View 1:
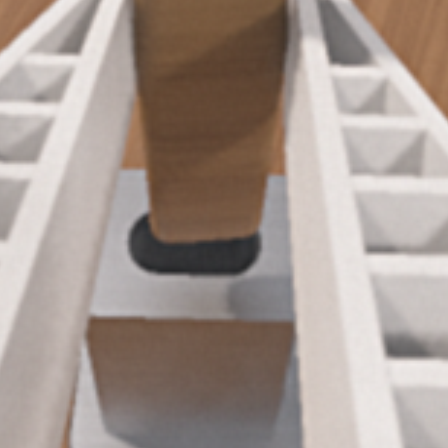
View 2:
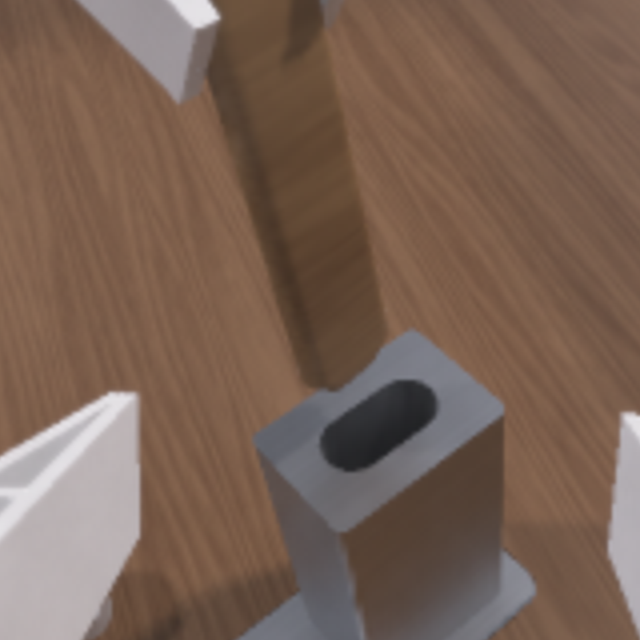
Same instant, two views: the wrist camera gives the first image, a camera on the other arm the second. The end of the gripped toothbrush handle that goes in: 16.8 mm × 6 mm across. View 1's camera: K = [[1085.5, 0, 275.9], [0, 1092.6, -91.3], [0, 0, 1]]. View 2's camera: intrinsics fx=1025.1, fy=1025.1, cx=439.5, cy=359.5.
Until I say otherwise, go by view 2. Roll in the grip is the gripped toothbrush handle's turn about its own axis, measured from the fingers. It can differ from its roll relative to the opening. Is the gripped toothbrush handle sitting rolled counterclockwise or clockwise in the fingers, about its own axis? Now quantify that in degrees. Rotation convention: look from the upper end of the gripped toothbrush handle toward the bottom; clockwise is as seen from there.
Counterclockwise, 7°
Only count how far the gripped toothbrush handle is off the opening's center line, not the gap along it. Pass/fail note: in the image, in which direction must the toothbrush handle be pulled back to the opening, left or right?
Right
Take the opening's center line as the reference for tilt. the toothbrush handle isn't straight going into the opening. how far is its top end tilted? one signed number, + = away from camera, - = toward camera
+5°
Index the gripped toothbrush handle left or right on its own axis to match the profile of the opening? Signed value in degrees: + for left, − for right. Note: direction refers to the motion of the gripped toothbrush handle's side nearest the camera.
7
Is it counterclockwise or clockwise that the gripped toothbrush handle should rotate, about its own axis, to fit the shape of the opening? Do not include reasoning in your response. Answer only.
Clockwise
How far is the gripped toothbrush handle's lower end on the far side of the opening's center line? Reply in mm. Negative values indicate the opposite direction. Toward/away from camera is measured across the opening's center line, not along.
1.8
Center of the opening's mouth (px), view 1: (194, 242)
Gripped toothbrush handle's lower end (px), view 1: (206, 228)
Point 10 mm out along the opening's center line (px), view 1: (195, 215)
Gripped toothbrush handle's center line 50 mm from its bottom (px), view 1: (210, 86)
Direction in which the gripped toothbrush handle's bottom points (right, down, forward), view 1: [-0.06, 0.56, 0.82]
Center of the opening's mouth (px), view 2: (379, 423)
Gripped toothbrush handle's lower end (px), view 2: (349, 370)
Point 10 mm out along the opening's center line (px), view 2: (374, 386)
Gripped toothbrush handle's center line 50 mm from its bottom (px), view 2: (277, 91)
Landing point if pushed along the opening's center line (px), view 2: (357, 418)
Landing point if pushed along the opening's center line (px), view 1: (205, 262)
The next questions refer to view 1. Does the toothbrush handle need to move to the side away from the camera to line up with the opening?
Yes
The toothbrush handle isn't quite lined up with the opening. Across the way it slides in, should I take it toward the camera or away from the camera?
away
